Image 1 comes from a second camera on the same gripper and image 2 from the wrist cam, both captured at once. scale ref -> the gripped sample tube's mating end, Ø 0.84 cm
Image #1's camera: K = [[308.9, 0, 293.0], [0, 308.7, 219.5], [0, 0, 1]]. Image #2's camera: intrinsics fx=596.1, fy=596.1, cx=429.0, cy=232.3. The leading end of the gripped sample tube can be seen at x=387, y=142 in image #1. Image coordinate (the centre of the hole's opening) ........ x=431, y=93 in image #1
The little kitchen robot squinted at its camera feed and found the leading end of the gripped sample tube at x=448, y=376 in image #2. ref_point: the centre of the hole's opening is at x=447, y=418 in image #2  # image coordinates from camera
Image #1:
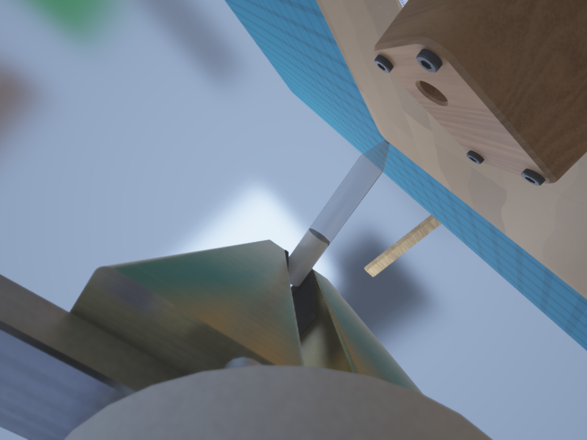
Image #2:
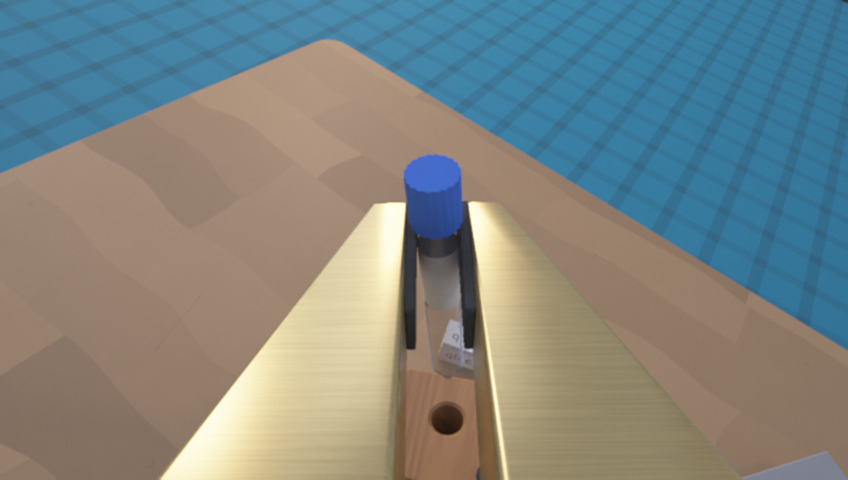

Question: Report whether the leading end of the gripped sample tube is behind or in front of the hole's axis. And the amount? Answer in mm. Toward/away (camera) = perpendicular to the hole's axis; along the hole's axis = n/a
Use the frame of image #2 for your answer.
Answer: 3.4 mm behind
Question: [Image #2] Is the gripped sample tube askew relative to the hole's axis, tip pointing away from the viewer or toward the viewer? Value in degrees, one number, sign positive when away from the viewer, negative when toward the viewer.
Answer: +2
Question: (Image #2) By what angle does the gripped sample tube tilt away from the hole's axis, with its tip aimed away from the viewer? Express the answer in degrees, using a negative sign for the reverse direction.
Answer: +2
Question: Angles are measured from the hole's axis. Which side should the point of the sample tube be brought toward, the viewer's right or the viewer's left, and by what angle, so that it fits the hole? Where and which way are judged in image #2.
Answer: The viewer's left, 3°
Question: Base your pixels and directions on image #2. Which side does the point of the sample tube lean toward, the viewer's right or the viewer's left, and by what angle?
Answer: The viewer's right, 3°
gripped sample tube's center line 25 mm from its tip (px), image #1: x=338, y=209
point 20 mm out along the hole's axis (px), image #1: x=383, y=152
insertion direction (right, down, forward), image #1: [0.60, -0.76, -0.24]
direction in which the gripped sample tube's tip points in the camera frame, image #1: [0.55, -0.80, -0.22]
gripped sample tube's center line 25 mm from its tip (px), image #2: x=444, y=322
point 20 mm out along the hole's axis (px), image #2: x=448, y=380
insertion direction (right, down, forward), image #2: [0.01, 0.72, 0.70]
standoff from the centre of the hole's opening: 16.7 mm
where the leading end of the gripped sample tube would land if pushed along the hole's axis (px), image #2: x=447, y=407
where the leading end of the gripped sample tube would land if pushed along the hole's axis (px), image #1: x=426, y=94
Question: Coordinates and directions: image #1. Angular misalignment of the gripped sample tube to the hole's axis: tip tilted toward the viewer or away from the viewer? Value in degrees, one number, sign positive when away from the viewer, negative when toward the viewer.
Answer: +1
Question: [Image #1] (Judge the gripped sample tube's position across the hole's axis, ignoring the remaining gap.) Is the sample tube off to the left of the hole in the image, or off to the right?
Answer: It's off to the left.
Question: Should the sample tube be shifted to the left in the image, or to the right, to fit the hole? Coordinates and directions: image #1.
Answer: It should be shifted to the right.
